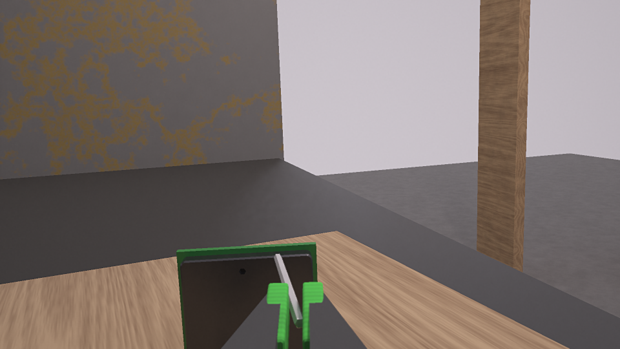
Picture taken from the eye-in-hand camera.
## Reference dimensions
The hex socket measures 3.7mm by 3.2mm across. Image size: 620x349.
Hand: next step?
Swing the gripped driver bit's rear end 4 deg left and 5 deg to the far side, pivoting on its tip. Shift the gripped driver bit 16 mm left and 19 mm to the far side. Then guide it straight in.
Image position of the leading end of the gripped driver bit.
(277, 257)
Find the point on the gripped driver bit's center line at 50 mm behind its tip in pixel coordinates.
(288, 289)
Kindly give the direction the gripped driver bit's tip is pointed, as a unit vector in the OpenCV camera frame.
[-0.14, -0.08, 0.99]
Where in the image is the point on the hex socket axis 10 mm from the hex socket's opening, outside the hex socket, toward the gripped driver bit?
(241, 278)
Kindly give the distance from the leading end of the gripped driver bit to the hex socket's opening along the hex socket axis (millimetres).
31 mm
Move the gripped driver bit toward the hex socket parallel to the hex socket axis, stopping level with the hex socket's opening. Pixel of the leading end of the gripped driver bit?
(277, 238)
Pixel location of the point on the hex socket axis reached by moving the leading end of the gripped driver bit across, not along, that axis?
(238, 294)
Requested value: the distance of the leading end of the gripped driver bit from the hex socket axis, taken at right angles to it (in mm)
25 mm
